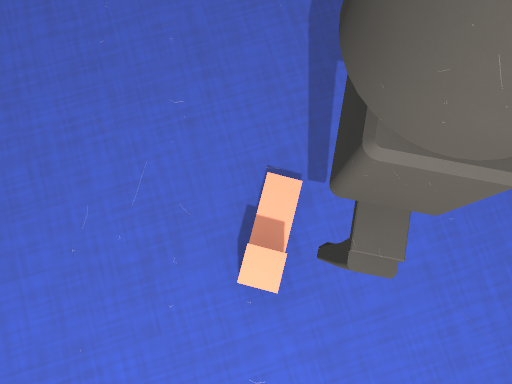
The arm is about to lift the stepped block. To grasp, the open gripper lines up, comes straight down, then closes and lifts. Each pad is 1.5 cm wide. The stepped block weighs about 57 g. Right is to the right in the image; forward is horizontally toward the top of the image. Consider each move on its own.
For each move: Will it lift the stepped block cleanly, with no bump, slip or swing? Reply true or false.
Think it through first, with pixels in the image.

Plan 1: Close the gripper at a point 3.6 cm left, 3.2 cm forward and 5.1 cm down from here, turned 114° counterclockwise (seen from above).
Open fingertips: [227, 169] and [339, 145]
Their height above the table: 3.2 cm
Way in: clear.
Between the pads: nothing. They close 2.2 cm short of it.
Answer: false

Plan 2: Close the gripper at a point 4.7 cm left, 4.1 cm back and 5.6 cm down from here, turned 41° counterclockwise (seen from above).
Open fingertips: [241, 197] and [301, 299]
Their height above the table: 2.7 cm
Way in: clear.
The fingers overlap it by 1.7 cm from their tips.
They meet a corner or a slope.
That's too steep for friction to hold.
Answer: false
